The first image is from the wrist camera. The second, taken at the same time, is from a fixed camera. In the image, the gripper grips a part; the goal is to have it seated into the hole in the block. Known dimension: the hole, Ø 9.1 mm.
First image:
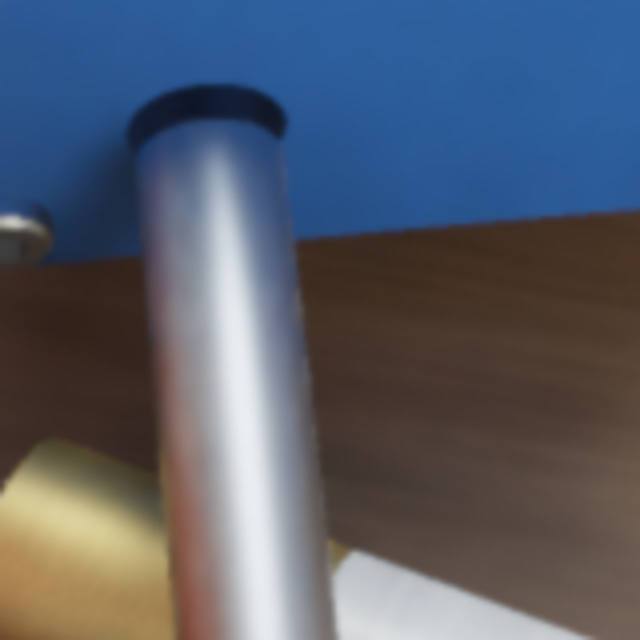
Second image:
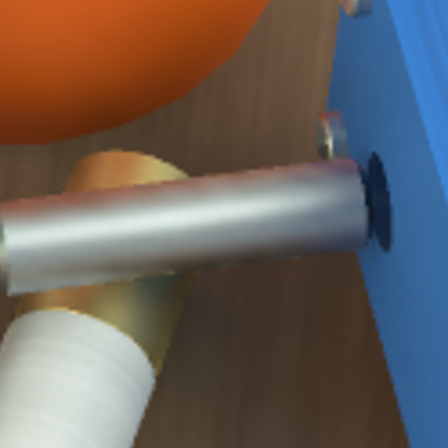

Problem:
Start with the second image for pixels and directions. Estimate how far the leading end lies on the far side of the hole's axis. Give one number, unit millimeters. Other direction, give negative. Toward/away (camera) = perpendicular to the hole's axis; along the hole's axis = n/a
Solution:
0

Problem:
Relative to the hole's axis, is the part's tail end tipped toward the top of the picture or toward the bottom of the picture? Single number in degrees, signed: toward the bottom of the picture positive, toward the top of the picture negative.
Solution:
0

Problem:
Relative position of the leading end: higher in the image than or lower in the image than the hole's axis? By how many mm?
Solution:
0 mm
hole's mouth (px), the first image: (206,129)
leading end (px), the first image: (207,148)
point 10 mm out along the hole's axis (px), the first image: (221,282)
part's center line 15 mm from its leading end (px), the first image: (231,386)
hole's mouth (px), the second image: (380,202)
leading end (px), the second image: (364,202)
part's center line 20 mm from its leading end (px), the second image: (147,230)
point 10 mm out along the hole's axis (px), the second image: (272,216)
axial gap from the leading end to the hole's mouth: 1 mm
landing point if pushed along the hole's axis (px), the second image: (380,200)
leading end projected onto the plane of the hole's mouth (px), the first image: (205,126)
